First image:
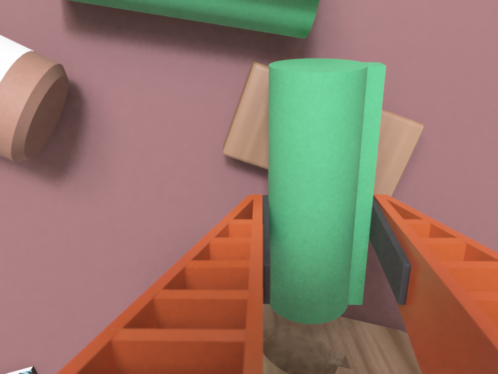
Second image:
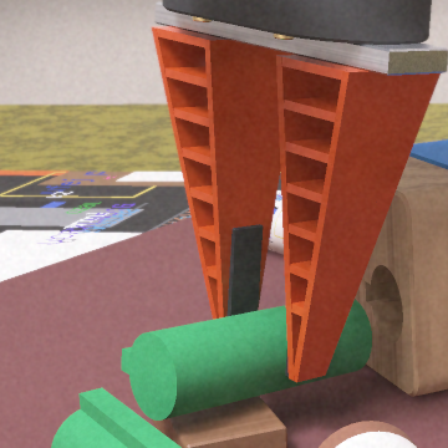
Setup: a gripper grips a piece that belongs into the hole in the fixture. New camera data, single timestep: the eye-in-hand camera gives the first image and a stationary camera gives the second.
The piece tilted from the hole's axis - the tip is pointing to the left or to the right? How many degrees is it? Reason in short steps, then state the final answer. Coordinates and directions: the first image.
Tip at [307, 298]
50 mm back along its center line: [315, 116]
If it were straight, that would be at [373, 121]
The difference has a component of 53.9 px to the left
At about 4.3 px/mm, that's 53.9 / 4.3 = 12.5 mm
Its rear end leans asin(12.5 / 50) = 14° that way, so its tip points to the right
Answer: 14 degrees right
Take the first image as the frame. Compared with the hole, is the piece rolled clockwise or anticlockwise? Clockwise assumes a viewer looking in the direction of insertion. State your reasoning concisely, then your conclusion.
Across its tip, its midline runs from [261, 297] to [353, 298]
Matched to the hole, that would run from [261, 299] to [353, 296]
So it's rolled about 4° clockwise
Answer: clockwise
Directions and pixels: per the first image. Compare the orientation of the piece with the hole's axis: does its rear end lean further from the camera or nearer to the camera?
nearer
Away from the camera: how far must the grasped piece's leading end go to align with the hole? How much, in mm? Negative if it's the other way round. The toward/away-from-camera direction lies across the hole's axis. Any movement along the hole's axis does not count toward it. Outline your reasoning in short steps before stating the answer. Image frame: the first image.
The first image: tip at [307, 298], hole at [297, 350]
The second image: tip at [346, 333], hole at [386, 303]
Let g be the gap along the axis, d the offset away from the first image's camera, and s the offset to the right in the first image
s ≈ -2.5 mm
In the first image it looks 13.5 mm out along the axis: 0.84 g + 0.54 d + 0.01 s = 13.5
In the second image it looks 5.9 mm across the axis (down is positive): 0.77 d - 0.63 s = 5.9
Solving: g = 12.5 mm, d = 5.6 mm
Answer: -5.6
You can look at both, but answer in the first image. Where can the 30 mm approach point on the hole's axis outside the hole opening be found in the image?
[335, 251]
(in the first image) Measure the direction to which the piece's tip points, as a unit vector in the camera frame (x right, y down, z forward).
[0.02, 0.92, 0.39]
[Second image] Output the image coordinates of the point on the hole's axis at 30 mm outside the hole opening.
[285, 322]
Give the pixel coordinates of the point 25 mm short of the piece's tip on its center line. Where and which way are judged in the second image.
[273, 349]
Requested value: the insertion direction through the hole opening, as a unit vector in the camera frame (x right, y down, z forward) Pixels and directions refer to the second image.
[0.88, -0.10, 0.46]
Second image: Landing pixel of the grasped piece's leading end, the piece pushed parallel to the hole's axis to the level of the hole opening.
[387, 325]
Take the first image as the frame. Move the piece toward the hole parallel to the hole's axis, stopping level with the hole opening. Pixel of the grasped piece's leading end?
[293, 336]
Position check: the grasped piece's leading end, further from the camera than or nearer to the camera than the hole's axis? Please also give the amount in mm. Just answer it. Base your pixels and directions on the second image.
1.6 mm further
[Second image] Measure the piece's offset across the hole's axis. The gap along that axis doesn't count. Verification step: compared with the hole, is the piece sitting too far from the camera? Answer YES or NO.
YES
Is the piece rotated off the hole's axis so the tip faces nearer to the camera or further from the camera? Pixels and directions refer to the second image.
further
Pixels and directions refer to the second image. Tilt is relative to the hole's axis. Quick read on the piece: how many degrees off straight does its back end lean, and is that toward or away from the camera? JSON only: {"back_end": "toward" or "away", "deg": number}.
{"back_end": "toward", "deg": 18}
